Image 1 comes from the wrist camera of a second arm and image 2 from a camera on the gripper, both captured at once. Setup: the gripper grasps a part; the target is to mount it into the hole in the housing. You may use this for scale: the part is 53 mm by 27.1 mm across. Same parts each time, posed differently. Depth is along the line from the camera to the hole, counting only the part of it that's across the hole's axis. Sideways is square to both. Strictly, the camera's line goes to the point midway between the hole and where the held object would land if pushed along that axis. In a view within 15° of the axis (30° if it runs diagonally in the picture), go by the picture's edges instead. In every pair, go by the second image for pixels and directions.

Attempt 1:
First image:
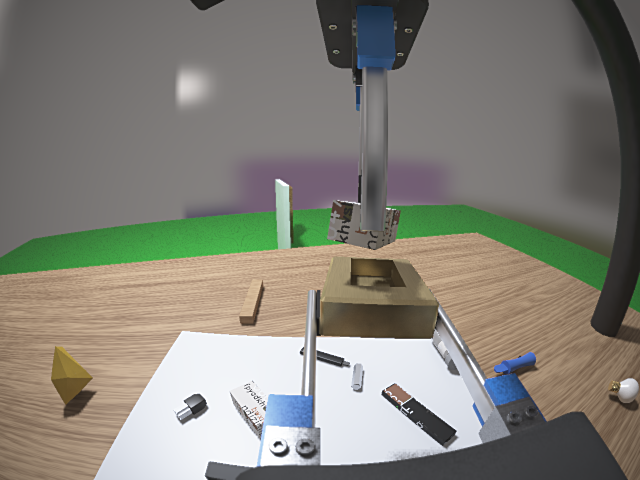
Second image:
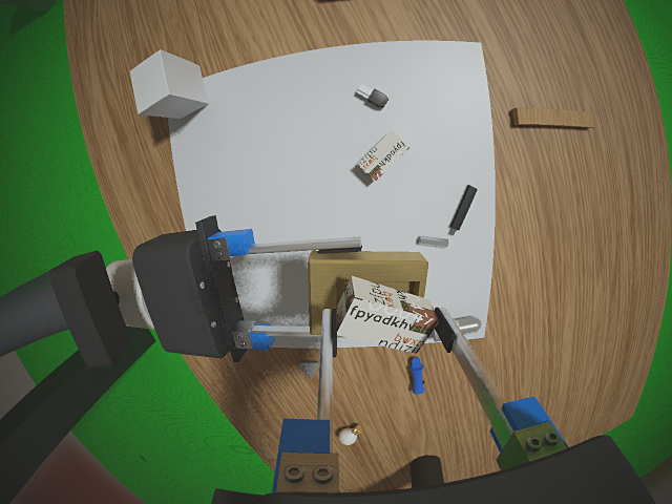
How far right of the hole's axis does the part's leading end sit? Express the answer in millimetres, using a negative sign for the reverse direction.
2.5
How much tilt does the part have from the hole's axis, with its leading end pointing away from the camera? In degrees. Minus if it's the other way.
-8
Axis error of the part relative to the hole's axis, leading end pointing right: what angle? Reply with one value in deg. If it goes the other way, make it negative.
0
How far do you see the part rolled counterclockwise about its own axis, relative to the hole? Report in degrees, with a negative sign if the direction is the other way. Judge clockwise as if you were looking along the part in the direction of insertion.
-20
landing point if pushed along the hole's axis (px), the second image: [379, 292]
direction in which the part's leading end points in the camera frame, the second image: [-0.04, -0.47, 0.88]

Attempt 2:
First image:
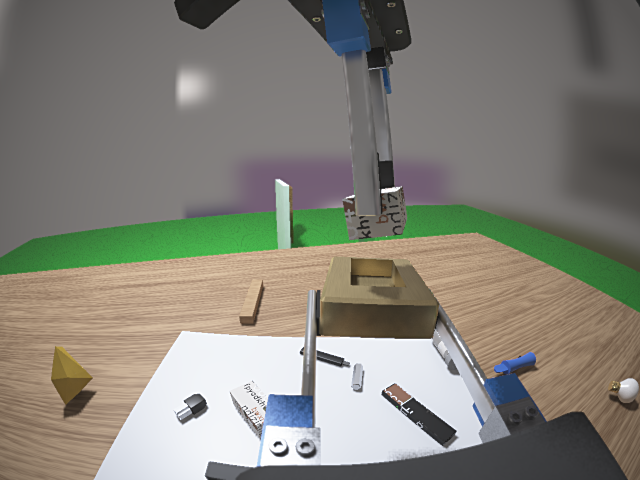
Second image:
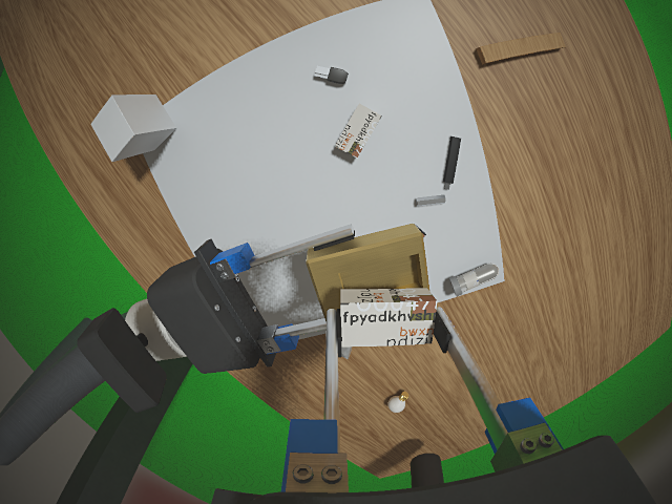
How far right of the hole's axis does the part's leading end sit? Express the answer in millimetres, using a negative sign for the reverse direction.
-4.8
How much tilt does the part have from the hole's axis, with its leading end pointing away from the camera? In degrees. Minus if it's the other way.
11
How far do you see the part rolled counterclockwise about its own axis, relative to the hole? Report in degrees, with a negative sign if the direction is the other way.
-14
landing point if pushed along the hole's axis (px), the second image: [377, 286]
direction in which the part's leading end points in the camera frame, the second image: [0.02, -0.26, 0.97]

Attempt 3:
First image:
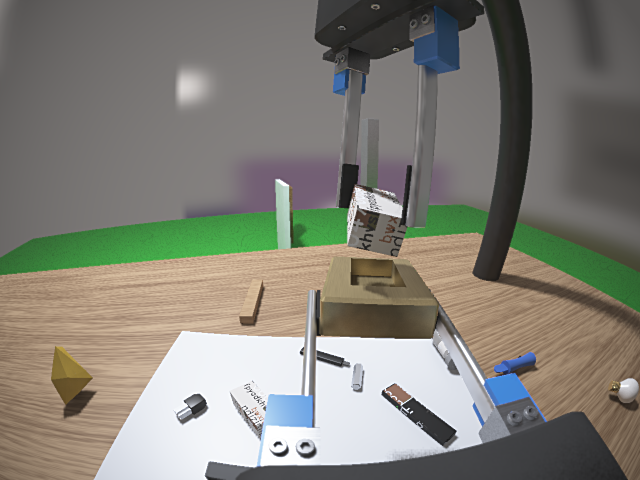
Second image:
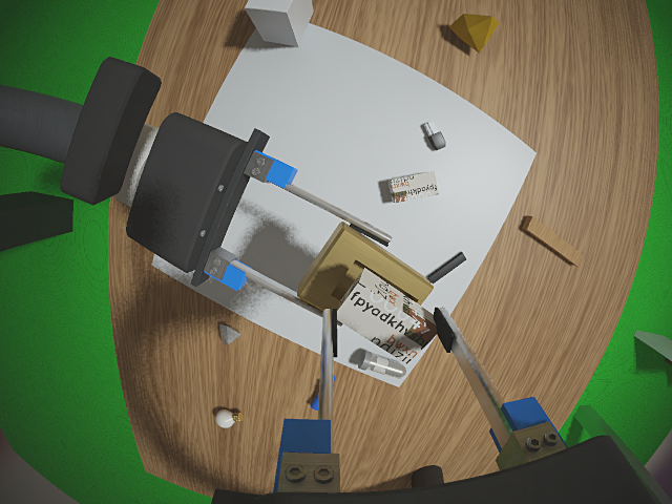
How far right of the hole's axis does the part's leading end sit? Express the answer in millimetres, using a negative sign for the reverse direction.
4.1
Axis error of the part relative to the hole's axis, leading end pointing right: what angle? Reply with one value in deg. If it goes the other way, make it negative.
16
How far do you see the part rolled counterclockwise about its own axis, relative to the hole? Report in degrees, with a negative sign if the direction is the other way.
2
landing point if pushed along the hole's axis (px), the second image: [380, 292]
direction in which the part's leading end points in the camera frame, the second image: [0.23, -0.34, 0.91]

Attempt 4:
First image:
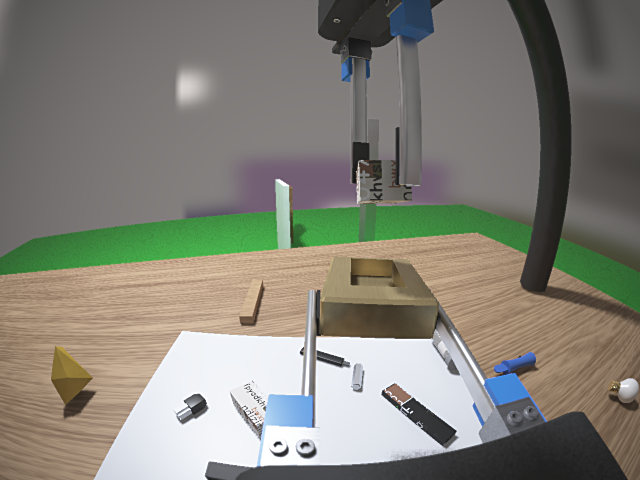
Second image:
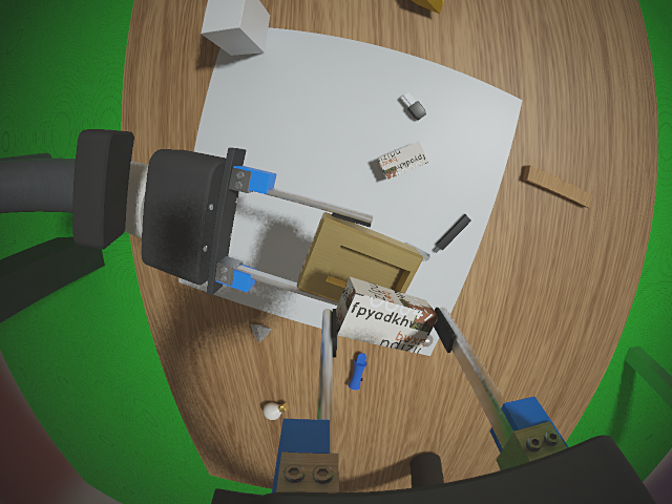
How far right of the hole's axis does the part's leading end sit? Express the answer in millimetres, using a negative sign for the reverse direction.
2.2
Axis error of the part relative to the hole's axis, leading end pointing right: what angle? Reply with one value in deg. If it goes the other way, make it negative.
-6
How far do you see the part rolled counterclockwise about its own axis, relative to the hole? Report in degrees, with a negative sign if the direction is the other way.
1
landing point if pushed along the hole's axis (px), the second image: [372, 280]
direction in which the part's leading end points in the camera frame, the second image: [-0.12, -0.34, 0.93]

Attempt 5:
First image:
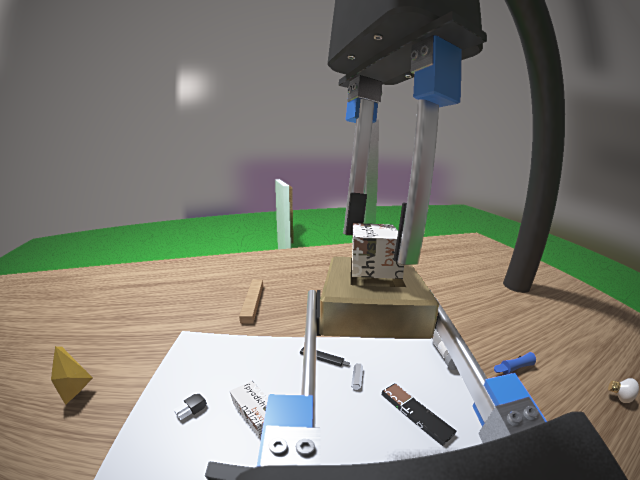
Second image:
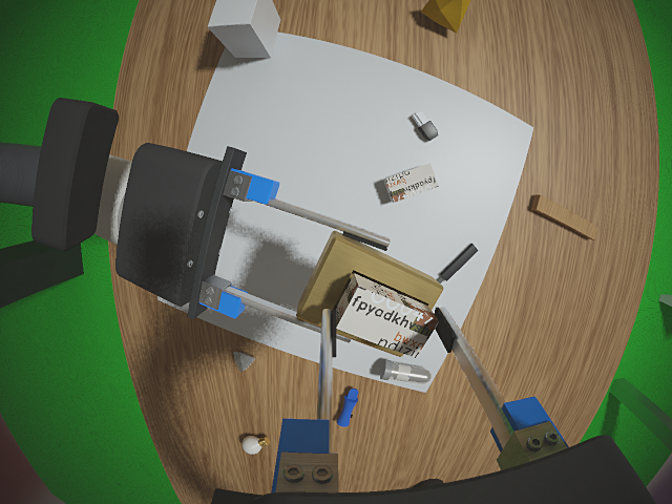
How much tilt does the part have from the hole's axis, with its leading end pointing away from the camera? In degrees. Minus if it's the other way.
0
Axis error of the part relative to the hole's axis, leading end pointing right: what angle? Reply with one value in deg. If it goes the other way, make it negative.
0
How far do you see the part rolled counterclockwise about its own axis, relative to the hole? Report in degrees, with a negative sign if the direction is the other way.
0
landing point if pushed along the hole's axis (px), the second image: [381, 306]
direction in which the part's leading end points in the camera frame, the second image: [-0.05, -0.27, 0.96]

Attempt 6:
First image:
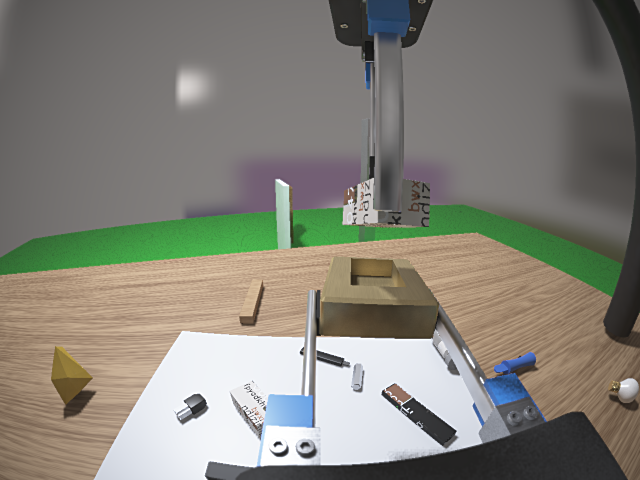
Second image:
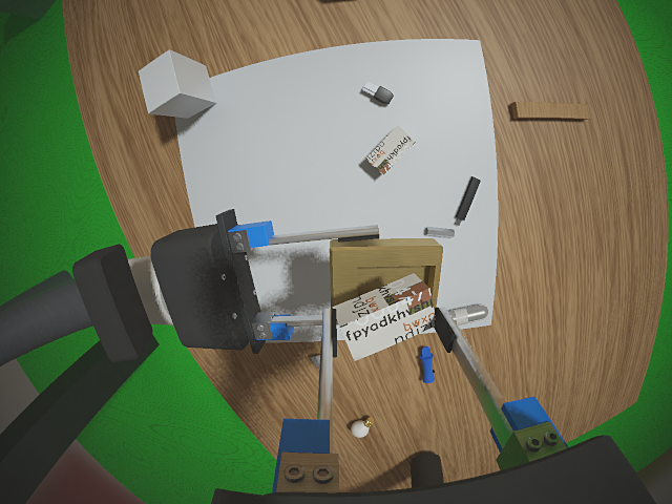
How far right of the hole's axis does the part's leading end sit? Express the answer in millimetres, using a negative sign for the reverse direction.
-15.4
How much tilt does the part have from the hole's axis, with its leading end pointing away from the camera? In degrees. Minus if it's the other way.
-5
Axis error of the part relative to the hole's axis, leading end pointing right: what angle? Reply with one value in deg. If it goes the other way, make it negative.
-9
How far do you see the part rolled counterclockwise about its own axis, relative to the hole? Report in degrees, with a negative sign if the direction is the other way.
18
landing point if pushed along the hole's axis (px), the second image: [373, 286]
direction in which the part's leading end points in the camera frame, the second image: [-0.18, -0.36, 0.92]
